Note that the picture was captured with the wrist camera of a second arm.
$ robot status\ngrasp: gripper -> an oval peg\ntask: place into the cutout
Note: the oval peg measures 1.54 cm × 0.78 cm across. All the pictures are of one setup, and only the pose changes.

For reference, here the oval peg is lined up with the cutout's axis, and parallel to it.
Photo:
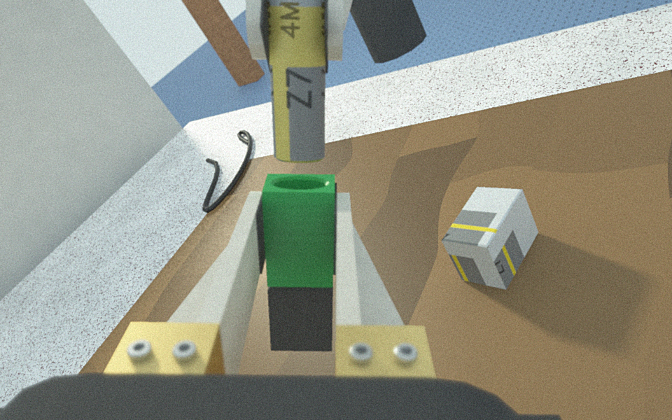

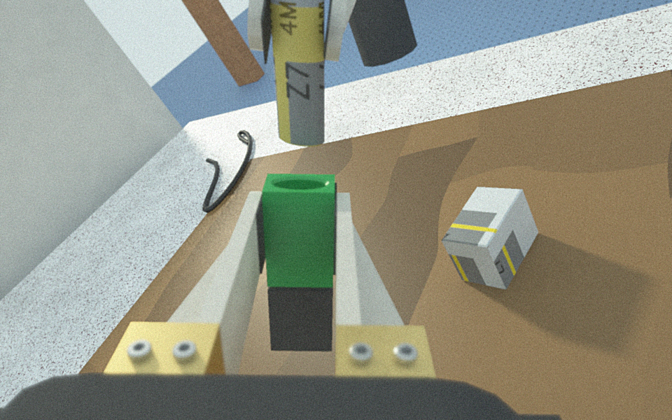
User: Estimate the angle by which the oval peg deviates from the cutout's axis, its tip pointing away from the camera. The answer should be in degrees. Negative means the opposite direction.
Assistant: 10.7
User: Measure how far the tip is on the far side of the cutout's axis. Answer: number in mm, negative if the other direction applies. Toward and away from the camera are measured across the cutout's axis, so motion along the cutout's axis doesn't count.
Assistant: 13.4
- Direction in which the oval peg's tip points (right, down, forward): [-0.01, 0.79, 0.61]

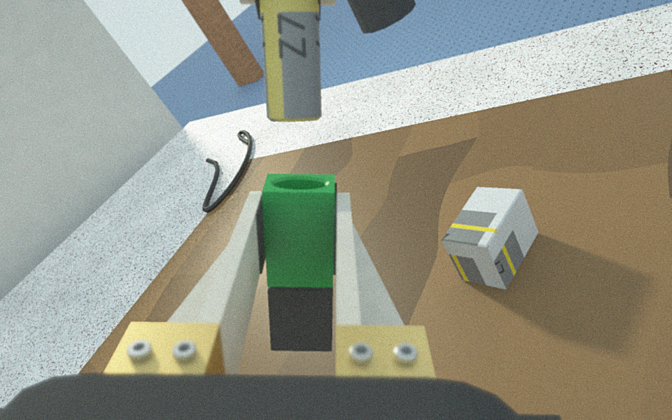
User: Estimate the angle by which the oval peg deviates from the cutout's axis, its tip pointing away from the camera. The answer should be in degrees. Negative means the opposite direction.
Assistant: -9.8
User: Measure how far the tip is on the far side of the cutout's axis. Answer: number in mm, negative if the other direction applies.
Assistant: -5.5
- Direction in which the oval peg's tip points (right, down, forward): [0.02, 0.95, 0.30]

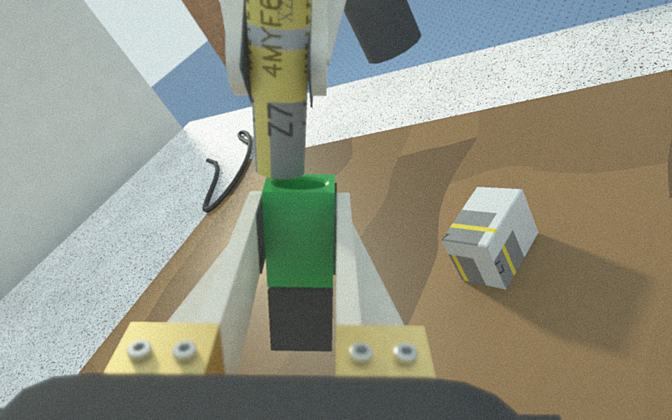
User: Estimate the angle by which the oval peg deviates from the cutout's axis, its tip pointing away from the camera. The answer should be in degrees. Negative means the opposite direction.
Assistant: 17.7
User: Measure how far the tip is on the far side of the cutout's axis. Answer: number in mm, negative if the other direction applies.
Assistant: 3.9
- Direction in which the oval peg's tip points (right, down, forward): [-0.07, 0.71, 0.70]

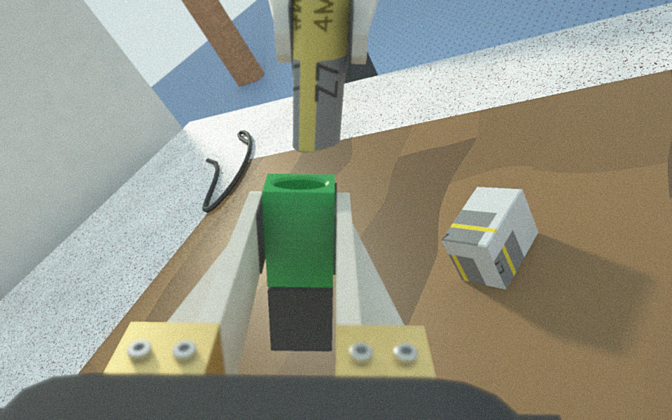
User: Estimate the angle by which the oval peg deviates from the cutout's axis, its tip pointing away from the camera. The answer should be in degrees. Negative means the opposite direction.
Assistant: 11.0
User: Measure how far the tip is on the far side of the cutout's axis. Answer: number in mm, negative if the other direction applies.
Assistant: 1.0
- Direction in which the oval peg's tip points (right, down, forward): [-0.06, 0.79, 0.61]

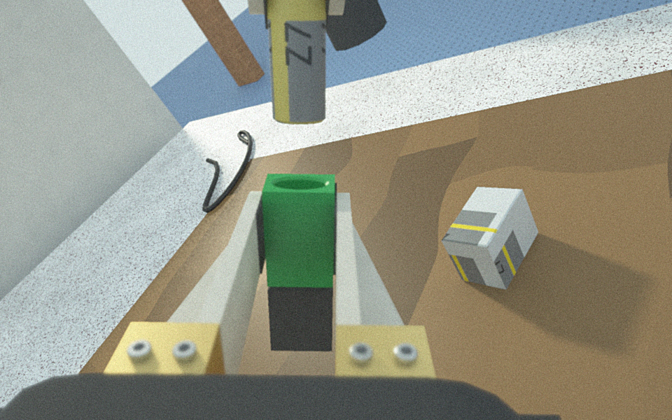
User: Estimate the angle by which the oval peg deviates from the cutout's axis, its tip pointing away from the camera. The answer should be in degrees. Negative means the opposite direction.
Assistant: 0.3
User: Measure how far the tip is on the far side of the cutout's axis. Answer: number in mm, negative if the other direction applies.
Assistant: 0.0
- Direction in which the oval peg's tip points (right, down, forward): [-0.01, 0.89, 0.46]

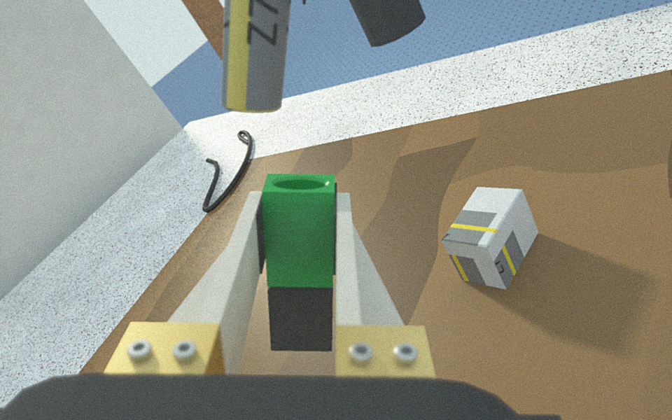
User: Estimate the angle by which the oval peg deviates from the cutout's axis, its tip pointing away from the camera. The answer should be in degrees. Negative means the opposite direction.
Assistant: 1.4
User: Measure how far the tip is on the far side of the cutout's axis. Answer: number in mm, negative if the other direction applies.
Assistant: -15.5
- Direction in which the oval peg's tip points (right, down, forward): [-0.14, 0.88, 0.46]
